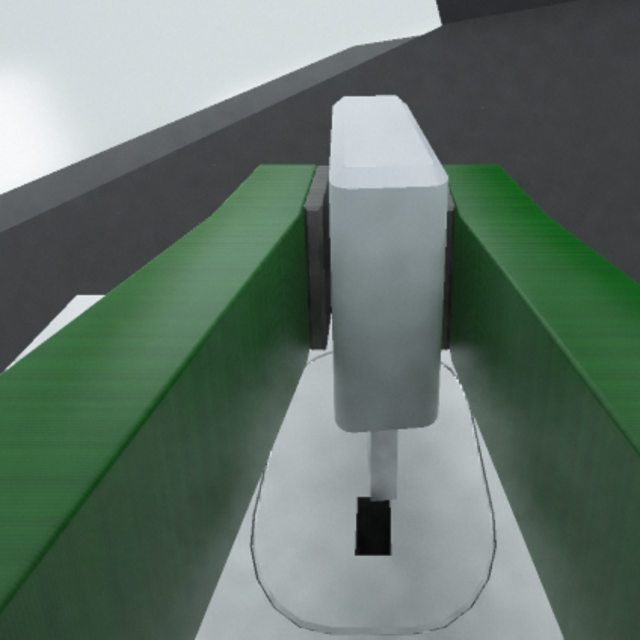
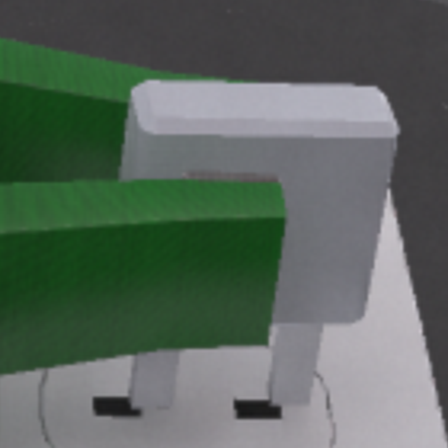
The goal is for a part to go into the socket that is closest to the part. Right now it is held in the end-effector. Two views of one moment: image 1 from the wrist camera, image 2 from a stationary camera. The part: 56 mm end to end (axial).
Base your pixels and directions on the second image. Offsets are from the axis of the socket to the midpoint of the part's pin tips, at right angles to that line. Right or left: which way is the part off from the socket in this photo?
It's off to the right.

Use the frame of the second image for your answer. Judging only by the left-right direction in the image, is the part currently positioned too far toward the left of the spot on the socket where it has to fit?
No

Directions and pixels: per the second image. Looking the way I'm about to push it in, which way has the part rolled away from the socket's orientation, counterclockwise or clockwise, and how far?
Counterclockwise, 4.9°.

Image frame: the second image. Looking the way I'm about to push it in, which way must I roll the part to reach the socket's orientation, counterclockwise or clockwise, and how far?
Clockwise, 4.9°.

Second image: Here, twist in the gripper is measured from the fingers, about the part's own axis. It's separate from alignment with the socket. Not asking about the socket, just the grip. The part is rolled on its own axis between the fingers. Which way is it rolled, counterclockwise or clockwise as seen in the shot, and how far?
Counterclockwise, 4.9°

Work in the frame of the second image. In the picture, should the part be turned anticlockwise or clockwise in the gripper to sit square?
clockwise

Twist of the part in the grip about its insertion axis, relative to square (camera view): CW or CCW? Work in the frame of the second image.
CCW
